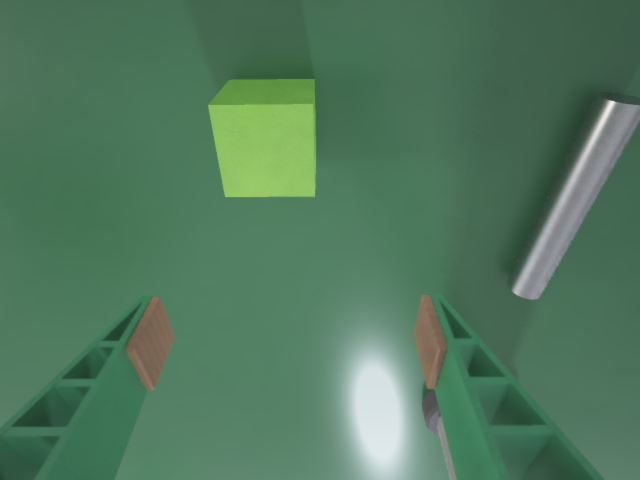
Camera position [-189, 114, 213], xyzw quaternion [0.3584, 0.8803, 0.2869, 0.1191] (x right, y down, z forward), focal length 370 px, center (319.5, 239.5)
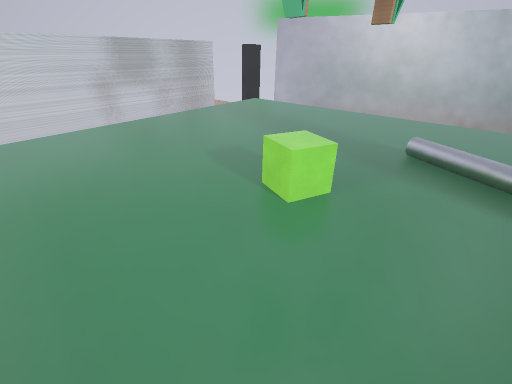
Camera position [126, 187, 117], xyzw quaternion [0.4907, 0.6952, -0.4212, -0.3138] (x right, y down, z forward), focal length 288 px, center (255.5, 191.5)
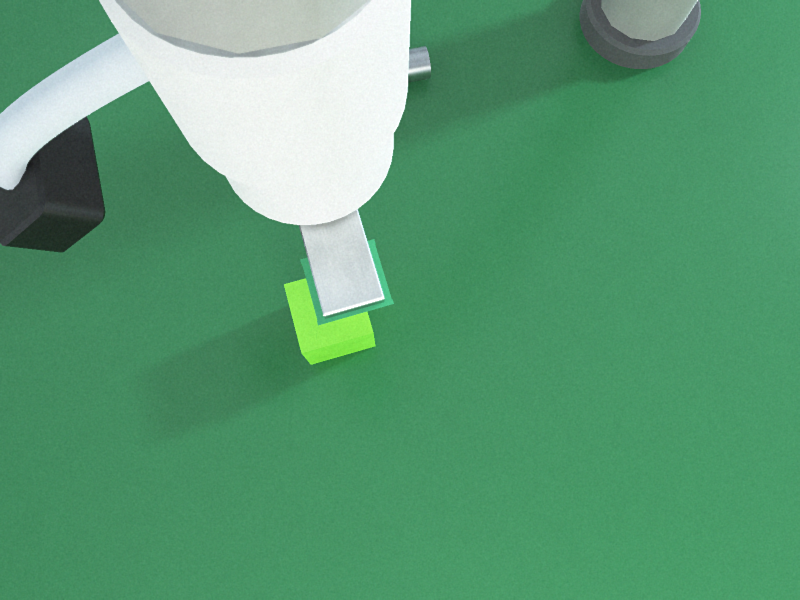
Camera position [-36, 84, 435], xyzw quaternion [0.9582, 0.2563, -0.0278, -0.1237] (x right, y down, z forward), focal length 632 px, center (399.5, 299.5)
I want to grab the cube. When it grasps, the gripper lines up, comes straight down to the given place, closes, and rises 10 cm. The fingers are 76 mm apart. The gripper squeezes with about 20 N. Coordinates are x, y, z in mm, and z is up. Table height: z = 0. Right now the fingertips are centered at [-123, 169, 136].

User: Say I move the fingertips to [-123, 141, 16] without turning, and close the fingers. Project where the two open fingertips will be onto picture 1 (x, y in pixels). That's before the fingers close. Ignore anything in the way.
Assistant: [197, 121] and [339, 119]

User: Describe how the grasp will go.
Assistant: It's held firmly, and lifts cleanly.

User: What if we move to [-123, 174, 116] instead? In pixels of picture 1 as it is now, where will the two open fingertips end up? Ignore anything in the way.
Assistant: [201, 282] and [414, 280]

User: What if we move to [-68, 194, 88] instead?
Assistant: [186, 321] and [338, 320]
